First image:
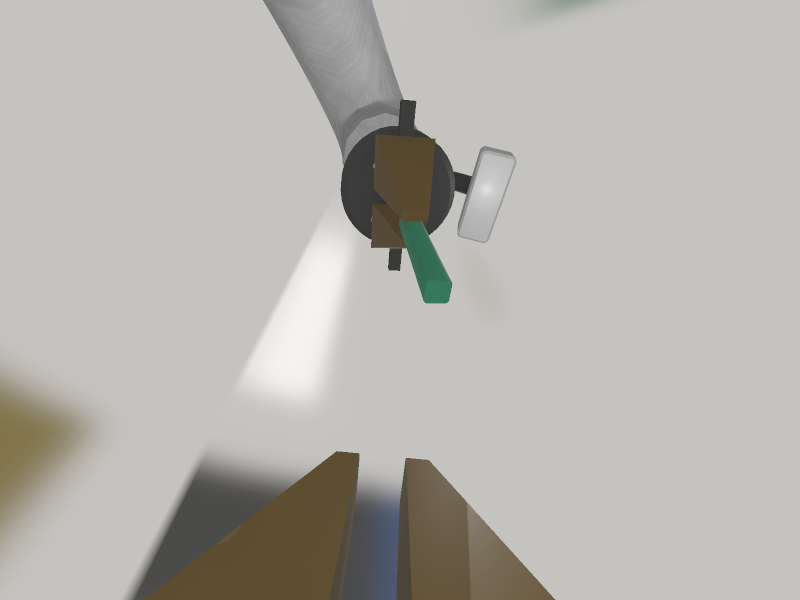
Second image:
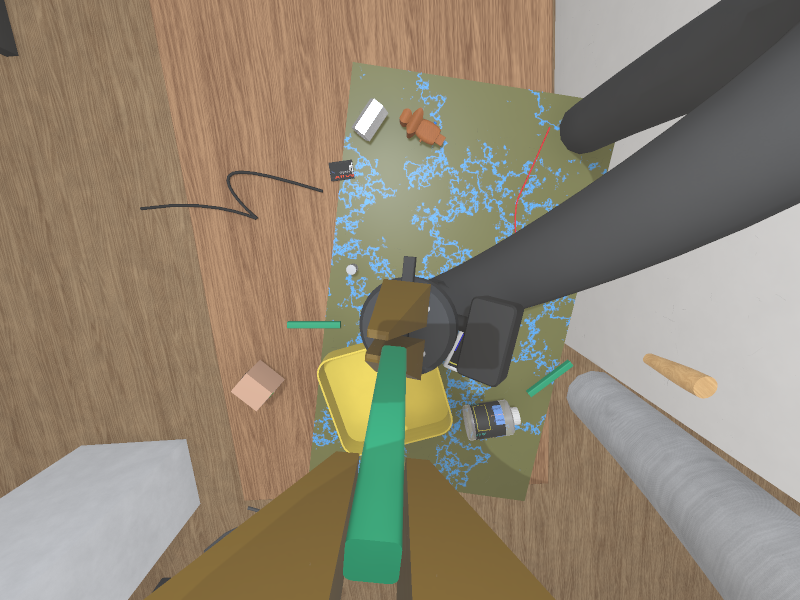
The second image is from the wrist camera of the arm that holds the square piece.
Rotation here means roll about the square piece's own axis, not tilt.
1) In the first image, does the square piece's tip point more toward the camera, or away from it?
Toward
